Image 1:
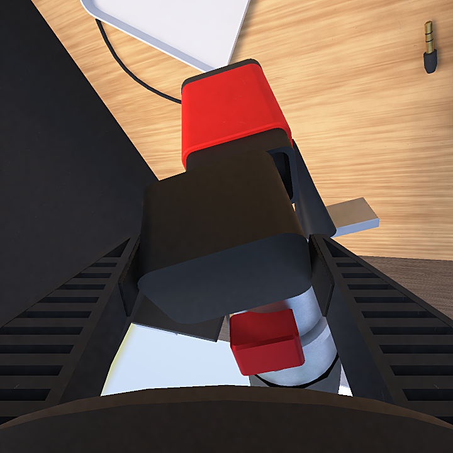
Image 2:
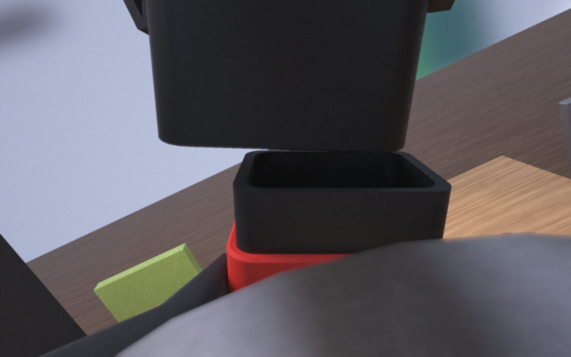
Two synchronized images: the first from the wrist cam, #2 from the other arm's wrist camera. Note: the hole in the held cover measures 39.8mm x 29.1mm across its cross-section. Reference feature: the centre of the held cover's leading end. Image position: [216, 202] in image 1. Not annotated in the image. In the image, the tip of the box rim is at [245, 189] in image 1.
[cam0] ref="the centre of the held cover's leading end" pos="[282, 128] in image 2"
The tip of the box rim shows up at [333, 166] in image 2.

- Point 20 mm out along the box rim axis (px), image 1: [254, 229]
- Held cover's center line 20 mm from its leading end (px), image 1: [224, 247]
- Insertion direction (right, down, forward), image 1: [-0.10, -0.73, 0.67]
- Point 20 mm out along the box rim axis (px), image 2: [338, 64]
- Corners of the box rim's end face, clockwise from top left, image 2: [247, 150], [405, 150], [461, 191], [229, 191]
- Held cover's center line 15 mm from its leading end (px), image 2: [284, 52]
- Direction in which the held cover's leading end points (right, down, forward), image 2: [-0.04, 0.94, 0.35]
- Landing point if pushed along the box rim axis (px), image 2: [282, 161]
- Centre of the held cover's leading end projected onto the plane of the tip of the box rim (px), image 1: [215, 189]
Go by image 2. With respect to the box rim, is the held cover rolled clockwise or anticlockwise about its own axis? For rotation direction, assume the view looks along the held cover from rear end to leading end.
Anticlockwise
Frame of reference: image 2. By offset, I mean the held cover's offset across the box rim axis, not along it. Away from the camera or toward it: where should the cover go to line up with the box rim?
Toward it
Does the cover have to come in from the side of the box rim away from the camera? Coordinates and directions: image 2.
Yes
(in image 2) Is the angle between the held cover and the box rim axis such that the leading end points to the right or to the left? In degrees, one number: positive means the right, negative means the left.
-2
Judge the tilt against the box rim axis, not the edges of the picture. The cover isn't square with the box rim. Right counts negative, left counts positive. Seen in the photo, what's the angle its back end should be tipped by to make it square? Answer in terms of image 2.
2°
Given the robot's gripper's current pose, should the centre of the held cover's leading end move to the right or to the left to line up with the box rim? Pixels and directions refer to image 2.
Right
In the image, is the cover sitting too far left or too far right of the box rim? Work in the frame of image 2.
Left
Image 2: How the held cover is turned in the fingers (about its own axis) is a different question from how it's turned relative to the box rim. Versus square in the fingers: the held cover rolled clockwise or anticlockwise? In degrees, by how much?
Anticlockwise, 16°
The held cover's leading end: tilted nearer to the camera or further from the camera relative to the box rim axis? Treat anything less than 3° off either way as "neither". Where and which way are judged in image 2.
neither
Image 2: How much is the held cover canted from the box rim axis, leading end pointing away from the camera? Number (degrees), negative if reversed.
1
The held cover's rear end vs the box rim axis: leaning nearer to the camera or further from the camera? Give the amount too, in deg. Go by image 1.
Further, 1°
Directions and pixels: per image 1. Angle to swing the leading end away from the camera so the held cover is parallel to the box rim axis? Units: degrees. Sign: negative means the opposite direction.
1
